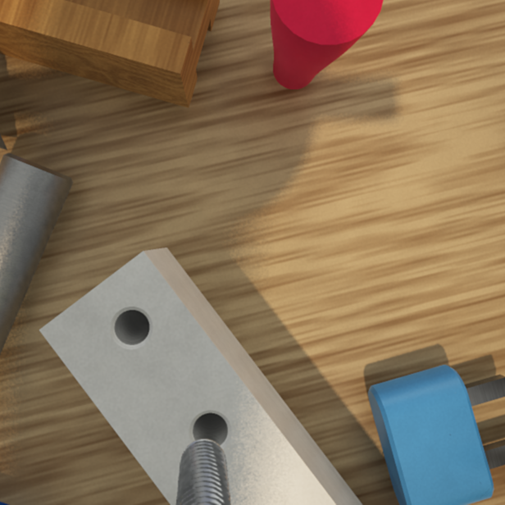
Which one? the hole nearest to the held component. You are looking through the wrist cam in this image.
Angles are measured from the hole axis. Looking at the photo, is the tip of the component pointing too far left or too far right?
It's pointing too far left.

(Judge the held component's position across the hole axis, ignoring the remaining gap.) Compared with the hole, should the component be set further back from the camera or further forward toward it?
Further back

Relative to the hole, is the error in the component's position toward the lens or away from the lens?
Toward the lens

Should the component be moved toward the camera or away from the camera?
away from the camera

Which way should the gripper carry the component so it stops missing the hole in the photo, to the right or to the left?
It should carry it to the right.

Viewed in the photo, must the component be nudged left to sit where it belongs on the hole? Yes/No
No
